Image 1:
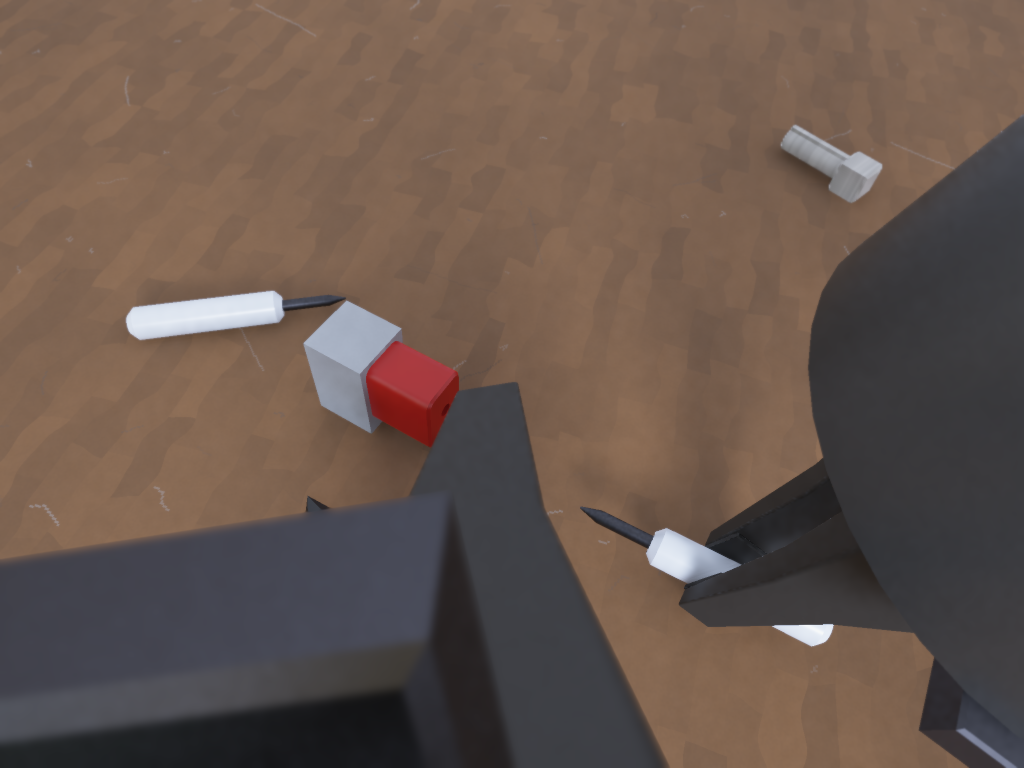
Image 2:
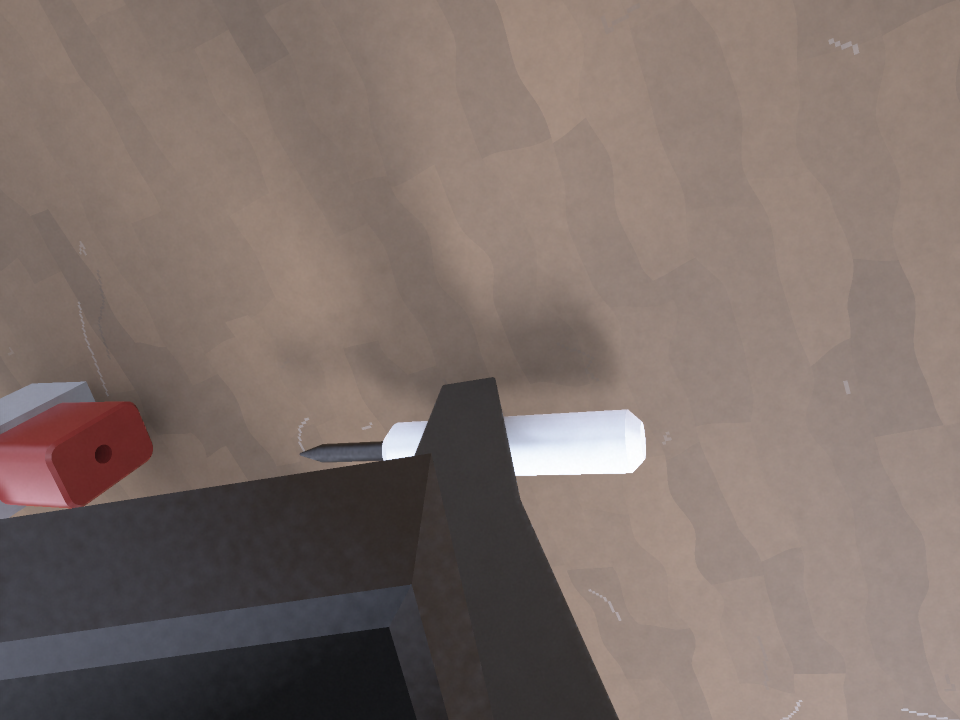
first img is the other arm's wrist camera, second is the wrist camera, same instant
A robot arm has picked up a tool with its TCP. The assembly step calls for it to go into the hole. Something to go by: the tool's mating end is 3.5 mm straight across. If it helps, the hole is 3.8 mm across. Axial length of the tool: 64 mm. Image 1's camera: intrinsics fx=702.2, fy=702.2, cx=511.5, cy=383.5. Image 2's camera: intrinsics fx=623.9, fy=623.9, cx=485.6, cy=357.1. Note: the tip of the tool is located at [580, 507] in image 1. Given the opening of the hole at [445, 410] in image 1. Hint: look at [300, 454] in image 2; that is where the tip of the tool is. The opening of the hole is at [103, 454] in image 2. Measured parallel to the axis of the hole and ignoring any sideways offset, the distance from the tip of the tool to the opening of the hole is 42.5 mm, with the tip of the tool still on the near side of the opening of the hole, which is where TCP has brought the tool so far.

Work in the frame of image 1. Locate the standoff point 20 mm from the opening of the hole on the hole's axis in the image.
[510, 445]
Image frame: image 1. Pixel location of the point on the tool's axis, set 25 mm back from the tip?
[672, 553]
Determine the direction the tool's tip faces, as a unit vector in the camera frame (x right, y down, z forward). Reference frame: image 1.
[-0.88, -0.41, 0.22]
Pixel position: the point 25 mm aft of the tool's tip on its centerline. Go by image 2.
[418, 449]
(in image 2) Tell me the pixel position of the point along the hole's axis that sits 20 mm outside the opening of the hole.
[180, 455]
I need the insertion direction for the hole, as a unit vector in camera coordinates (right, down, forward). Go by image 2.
[-0.94, 0.04, 0.34]
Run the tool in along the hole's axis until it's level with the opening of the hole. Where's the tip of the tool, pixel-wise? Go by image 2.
[132, 451]
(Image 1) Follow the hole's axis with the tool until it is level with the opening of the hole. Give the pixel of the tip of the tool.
[439, 430]
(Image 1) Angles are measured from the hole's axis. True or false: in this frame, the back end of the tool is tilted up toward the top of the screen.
True
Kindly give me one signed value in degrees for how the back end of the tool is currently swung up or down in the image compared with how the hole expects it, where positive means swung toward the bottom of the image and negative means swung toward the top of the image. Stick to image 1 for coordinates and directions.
-2.2°
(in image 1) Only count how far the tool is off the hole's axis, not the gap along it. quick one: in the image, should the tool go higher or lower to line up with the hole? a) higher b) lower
a
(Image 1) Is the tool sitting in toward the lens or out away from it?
out
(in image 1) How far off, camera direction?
4 mm too far from the camera.
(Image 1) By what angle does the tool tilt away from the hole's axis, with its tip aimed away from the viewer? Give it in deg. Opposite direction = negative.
-1.8
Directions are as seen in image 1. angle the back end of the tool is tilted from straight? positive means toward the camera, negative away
-1.8°
